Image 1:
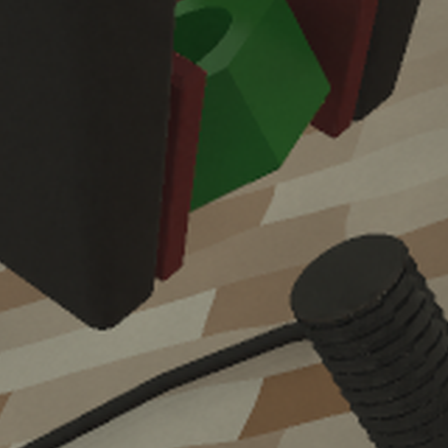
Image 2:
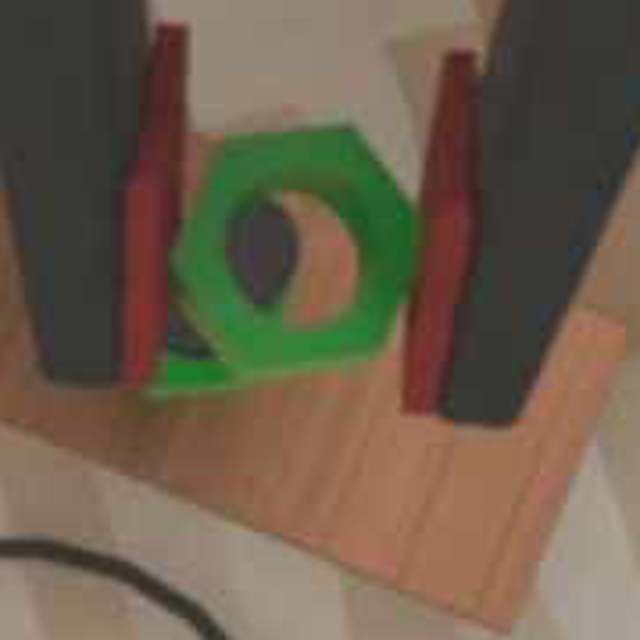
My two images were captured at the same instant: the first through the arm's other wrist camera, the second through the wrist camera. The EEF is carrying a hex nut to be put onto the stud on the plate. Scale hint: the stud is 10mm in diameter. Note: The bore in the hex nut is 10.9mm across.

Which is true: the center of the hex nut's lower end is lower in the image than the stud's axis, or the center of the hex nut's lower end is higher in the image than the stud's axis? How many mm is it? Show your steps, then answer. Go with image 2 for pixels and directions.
Bottom at (284, 267), stud at (243, 247)
Gap along the axis ≈ 13.2 mm
Pushed straight on, it lands at (255, 295)
Its miss has a component of 48.3 px toward the bottom of the picture
Scale that way ≈ 12.46 px/mm
Offset = 48.3 / 12.46 = 3.9 mm
Answer: 3.9 mm lower

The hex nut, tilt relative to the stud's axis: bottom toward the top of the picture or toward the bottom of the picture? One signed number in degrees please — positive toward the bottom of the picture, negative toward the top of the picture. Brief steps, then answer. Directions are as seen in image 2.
Bottom at (284, 267)
10 mm back along its center line: (305, 241)
If it were straight, that would be at (310, 241)
The difference has a component of 0.3 px toward the top of the picture
At about 14.73 px/mm, that's 0.3 / 14.73 = 0.0 mm
Its rear end leans asin(0.0 / 10) = 0° that way
Answer: 0

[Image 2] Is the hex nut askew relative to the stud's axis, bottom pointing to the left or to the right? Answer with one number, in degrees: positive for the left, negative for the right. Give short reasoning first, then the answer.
Bottom at (284, 267)
10 mm back along its center line: (305, 241)
If it were straight, that would be at (310, 241)
The difference has a component of 5.6 px to the left
At about 14.42 px/mm, that's 5.6 / 14.42 = 0.4 mm
Its rear end leans asin(0.4 / 10) = 2° that way, so its bottom points to the right
Answer: -2

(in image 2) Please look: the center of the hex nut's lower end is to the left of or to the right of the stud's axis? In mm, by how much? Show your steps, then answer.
Bottom at (284, 267), stud at (243, 247)
Gap along the axis ≈ 13.2 mm
Pushed straight on, it lands at (255, 295)
Its miss has a component of 12.1 px to the right
Scale that way ≈ 12.25 px/mm
Offset = 12.1 / 12.25 = 1.0 mm
Answer: 1.0 mm right
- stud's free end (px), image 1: (345, 273)
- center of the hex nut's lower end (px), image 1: (217, 149)
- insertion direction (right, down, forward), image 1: [0.52, 0.69, 0.50]
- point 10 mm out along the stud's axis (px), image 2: (263, 222)
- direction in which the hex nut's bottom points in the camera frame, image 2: [-0.08, -0.03, 1.00]
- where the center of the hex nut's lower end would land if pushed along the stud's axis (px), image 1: (299, 284)

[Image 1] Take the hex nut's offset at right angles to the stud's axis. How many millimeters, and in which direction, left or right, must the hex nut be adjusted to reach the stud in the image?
3.4 mm, right

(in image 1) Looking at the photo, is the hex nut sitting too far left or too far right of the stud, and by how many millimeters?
Too far left, 3.4 mm
